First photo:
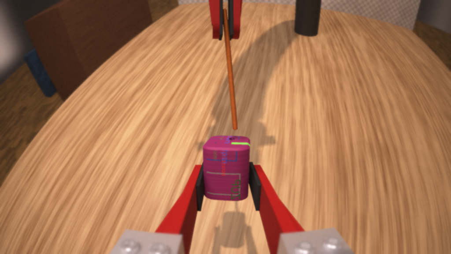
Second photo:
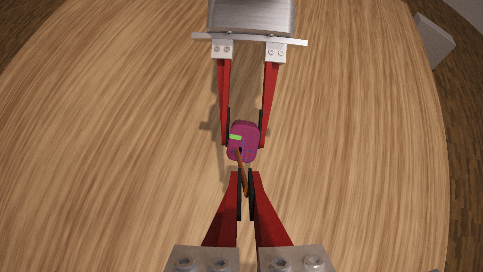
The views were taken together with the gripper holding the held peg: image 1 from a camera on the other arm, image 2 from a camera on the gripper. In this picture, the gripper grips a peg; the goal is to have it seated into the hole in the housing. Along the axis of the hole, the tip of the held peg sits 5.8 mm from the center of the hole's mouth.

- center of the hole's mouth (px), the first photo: [232, 138]
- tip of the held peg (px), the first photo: [235, 129]
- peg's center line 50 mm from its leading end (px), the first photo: [227, 41]
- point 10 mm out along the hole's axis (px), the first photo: [232, 121]
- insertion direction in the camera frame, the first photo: [0.00, 0.99, 0.16]
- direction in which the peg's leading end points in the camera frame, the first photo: [0.09, 0.98, 0.15]
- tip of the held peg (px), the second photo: [237, 151]
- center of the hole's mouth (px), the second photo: [239, 151]
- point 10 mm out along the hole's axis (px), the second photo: [239, 154]
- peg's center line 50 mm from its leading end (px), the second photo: [243, 177]
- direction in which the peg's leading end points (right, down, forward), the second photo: [-0.08, -0.22, 0.97]
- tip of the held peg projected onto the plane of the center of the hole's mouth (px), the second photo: [237, 149]
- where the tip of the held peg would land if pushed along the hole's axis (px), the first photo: [235, 139]

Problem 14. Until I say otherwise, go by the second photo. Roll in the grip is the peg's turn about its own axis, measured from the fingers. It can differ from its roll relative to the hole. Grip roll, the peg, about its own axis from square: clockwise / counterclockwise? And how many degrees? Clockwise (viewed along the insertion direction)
Can't tell exactly from this view: probably between 25 deg clockwise and 4 deg counterclockwise. I'd look again from closer, or from another side.

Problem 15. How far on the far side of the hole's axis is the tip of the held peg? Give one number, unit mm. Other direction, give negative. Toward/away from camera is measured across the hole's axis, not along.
-1.2

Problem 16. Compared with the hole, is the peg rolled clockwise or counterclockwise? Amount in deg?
Can't tell exactly from this view: probably between 1 deg counterclockwise and 30 deg counterclockwise. A closer look or another angle would help.

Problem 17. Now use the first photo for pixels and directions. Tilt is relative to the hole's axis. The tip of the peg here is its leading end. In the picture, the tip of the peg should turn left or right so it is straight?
left

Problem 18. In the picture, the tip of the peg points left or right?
right
